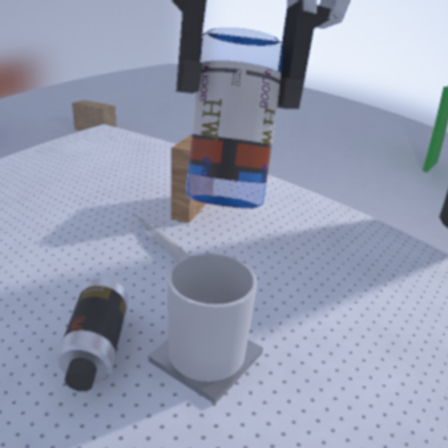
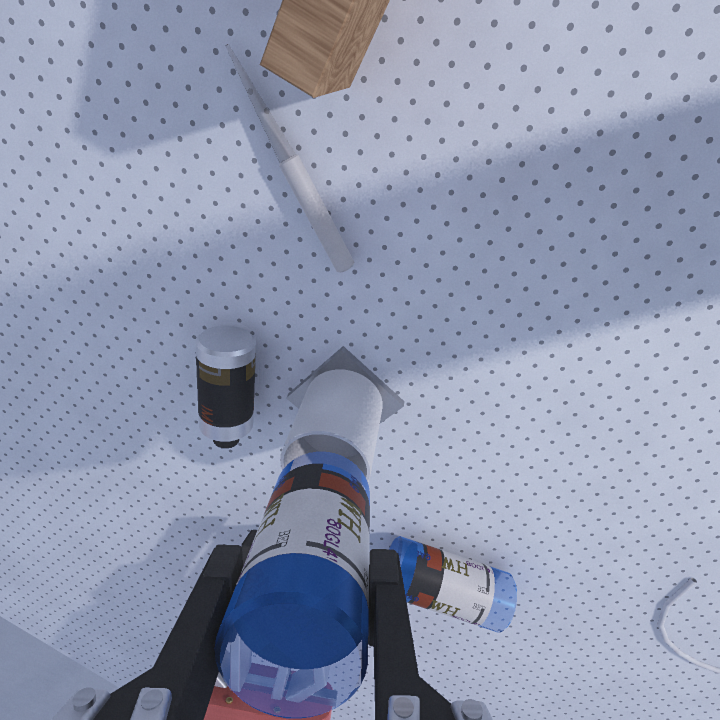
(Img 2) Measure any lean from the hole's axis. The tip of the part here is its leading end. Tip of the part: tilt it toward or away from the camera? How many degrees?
Toward, 18°
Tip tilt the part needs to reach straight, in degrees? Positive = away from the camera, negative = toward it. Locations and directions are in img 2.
-18°
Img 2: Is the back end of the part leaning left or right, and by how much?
Right, 2°
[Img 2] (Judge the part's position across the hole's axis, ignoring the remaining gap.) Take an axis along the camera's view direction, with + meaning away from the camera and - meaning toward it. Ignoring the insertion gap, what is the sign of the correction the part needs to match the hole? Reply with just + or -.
+
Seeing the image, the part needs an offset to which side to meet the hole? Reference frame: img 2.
The left
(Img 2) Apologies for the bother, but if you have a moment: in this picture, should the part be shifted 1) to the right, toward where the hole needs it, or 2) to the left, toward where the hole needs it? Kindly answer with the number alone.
2
